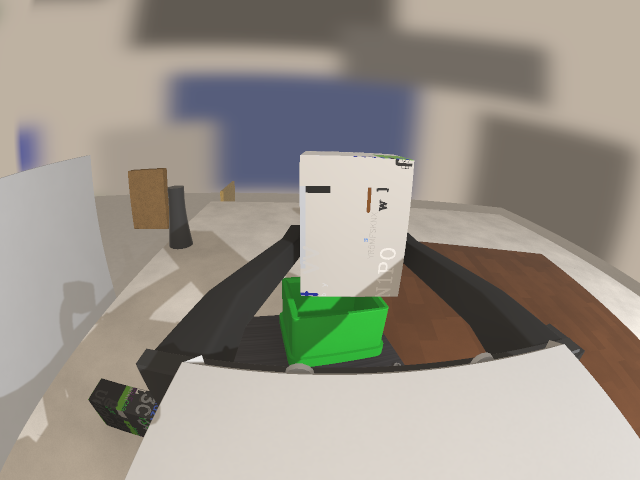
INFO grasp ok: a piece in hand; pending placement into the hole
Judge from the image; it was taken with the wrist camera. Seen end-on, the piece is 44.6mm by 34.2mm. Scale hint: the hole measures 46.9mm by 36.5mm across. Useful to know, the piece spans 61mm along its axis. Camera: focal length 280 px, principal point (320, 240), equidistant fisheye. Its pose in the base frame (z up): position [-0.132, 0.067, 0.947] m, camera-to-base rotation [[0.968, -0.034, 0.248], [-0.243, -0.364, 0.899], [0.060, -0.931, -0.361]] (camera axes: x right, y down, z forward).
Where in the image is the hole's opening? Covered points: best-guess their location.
(332, 292)
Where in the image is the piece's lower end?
(347, 278)
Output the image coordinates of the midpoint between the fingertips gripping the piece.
(347, 235)
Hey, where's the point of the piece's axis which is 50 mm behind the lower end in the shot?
(352, 179)
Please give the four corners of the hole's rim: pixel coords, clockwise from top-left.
(288, 280), (358, 275), (380, 305), (299, 314)
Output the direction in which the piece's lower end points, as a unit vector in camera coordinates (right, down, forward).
[-0.02, 0.94, 0.35]
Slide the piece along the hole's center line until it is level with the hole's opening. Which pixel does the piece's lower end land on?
(343, 310)
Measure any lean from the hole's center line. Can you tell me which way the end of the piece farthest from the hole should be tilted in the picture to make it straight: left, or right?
Right
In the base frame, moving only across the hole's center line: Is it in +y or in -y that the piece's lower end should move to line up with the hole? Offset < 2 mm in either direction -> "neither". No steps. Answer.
+y
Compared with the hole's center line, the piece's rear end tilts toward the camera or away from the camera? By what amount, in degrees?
0°
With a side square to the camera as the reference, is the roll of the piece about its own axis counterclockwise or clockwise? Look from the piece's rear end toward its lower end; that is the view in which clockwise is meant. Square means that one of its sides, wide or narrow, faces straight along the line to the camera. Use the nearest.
counterclockwise
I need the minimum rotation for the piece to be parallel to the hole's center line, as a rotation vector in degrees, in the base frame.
[1, 2, 0]
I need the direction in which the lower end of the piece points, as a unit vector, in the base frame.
[0.04, -0.02, -1.00]
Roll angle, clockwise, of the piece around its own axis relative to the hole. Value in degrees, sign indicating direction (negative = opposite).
15
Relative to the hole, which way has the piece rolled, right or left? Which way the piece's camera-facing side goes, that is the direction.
left
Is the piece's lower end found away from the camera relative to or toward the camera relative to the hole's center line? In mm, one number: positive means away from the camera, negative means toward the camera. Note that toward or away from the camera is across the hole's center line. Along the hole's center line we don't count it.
-18
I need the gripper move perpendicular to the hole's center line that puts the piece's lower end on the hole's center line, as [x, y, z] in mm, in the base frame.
[-0.5, 19.0, 0.0]
